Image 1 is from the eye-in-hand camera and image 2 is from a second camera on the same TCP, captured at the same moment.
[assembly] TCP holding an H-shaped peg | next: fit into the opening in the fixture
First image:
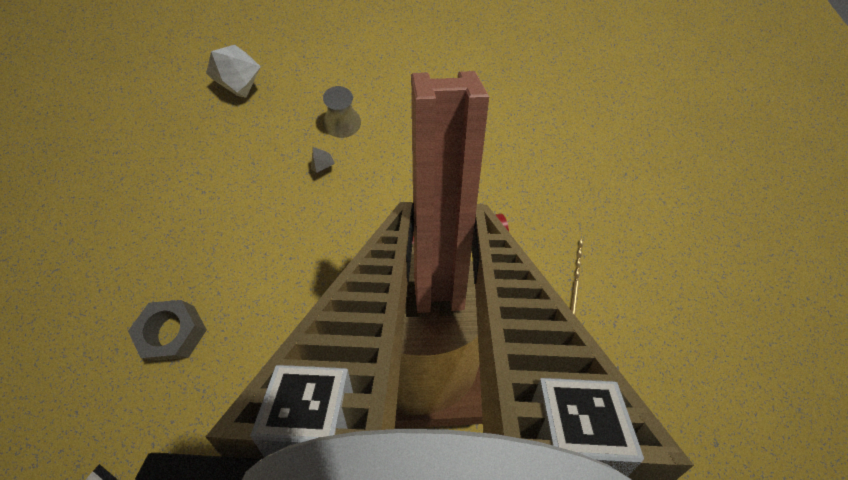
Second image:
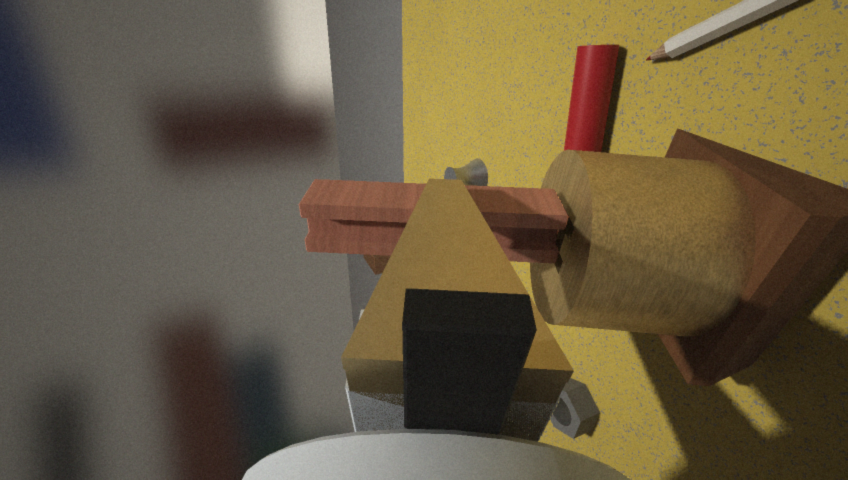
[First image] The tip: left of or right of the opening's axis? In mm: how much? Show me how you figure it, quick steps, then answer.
Tip at (438, 294), opening at (427, 298)
Gap along the axis ≈ 2.7 mm
Pushed straight in, it lands at (437, 298)
Its miss has a component of 10.1 px right
Scale that way ≈ 2.04 px/mm
Offset = 10.1 / 2.04 = 5.0 mm
Answer: right, 5.0 mm
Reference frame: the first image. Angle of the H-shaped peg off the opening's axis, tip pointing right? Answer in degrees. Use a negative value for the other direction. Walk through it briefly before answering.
Tip at (438, 294)
50 mm back along its center line: (442, 212)
If it were straight, that would be at (447, 211)
The difference has a component of 5.3 px left
At about 2.48 px/mm, that's 5.3 / 2.48 = 2.1 mm
Its back end leans asin(2.1 / 50) = 2° that way, so its tip points right
Answer: 2
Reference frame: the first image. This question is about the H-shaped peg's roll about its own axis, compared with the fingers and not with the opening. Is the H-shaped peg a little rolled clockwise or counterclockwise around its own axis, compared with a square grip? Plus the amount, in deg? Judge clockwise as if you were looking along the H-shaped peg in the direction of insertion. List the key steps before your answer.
Across its tip, its midline runs from (416, 295) to (459, 293)
Square in the fingers, that would run from (416, 293) to (459, 295)
So it's rolled about 7° counterclockwise
Answer: counterclockwise, 7°
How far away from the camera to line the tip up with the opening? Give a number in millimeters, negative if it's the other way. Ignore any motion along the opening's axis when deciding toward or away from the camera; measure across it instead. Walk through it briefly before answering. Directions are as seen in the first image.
The first image: tip at (438, 294), opening at (427, 298)
The second image: tip at (555, 225), opening at (559, 236)
Let g be the gap along the axis, d the offset away from the first image's camera, and s the offset to the right in the first image
s ≈ 4.9 mm
In the first image it looks 2.2 mm out along the axis: 0.66 g + 0.75 d - 0.01 s = 2.2
In the second image it looks 1.7 mm out along the axis: 0.95 g + 0.24 d - 0.22 s = 1.7
Solving: g = 2.8 mm, d = 0.5 mm
Answer: -0.5
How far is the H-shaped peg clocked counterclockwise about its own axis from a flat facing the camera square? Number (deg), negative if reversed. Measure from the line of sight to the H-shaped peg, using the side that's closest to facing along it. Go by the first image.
9
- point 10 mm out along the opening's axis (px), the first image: (429, 284)
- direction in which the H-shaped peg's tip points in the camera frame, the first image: [0.01, 0.75, 0.66]
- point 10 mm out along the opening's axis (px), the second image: (535, 234)
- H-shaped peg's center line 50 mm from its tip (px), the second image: (432, 220)
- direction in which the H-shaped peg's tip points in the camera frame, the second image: [1.00, 0.05, -0.04]
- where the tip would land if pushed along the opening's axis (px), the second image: (562, 226)
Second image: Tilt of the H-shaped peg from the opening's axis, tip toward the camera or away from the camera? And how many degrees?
toward, 1°
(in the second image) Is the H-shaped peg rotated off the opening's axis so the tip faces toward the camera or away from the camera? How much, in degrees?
toward, 1°
